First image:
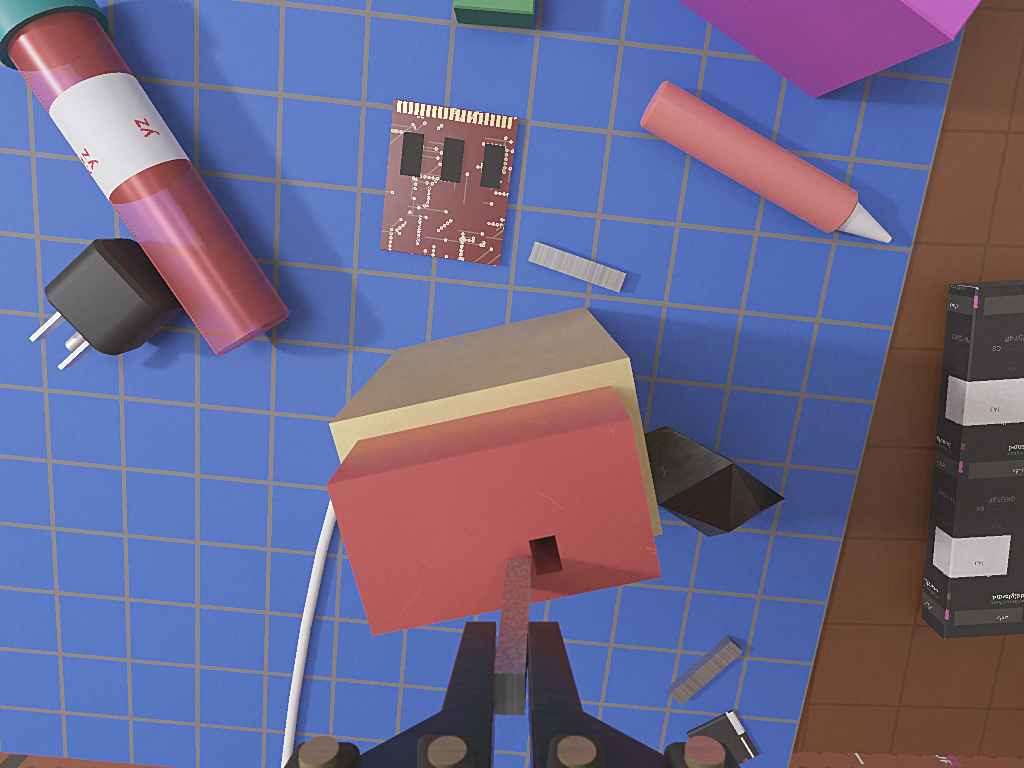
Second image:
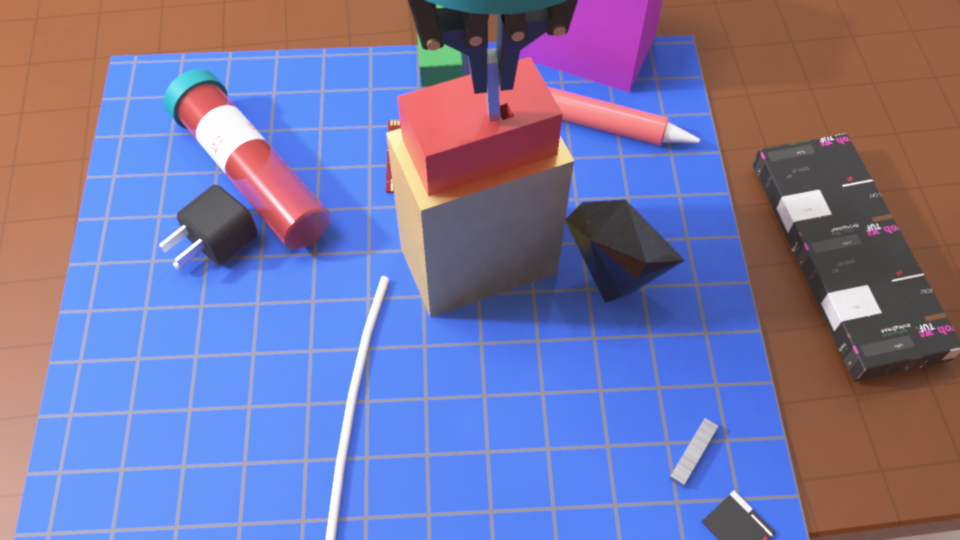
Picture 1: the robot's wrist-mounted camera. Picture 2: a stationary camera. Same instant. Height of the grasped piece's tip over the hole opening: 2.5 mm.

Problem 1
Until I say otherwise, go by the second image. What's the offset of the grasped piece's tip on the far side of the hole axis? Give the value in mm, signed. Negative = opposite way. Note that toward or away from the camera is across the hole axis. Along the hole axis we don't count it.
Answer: -3.7

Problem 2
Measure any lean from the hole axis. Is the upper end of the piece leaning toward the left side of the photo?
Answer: Yes

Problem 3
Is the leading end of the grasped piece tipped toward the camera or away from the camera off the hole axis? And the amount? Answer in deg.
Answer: 1° away

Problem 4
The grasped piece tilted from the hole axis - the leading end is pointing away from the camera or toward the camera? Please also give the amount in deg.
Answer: 1° away

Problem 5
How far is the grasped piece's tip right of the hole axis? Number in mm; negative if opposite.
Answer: -4.7

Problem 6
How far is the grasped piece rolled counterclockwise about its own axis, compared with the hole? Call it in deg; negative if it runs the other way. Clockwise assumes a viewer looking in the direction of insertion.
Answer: -13

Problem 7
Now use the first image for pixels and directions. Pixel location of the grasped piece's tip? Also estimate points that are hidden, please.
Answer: (519, 574)

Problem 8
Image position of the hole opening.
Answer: (545, 555)

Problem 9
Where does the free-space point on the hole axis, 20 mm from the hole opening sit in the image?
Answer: (551, 611)

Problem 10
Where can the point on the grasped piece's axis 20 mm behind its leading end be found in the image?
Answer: (514, 635)

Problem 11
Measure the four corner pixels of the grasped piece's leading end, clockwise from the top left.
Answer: (507, 557), (531, 558), (531, 590), (507, 590)

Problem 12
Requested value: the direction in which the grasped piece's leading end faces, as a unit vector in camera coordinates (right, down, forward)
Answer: [0.05, -0.24, 0.97]

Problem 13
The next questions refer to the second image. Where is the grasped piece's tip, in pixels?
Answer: (493, 114)

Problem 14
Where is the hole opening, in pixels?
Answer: (505, 111)

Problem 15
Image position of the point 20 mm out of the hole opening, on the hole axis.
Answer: (506, 78)

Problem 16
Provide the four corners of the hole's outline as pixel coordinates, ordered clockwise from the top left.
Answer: (495, 106), (507, 102), (514, 116), (502, 120)

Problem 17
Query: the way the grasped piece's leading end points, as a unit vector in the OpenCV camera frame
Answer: [0.05, 0.49, 0.87]

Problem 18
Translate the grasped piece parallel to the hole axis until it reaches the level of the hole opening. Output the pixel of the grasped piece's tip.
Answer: (493, 118)

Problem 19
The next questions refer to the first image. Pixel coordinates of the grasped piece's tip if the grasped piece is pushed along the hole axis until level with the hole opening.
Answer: (519, 568)

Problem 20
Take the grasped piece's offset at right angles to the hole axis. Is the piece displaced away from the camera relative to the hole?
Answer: Yes

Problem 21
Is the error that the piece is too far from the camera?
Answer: Yes
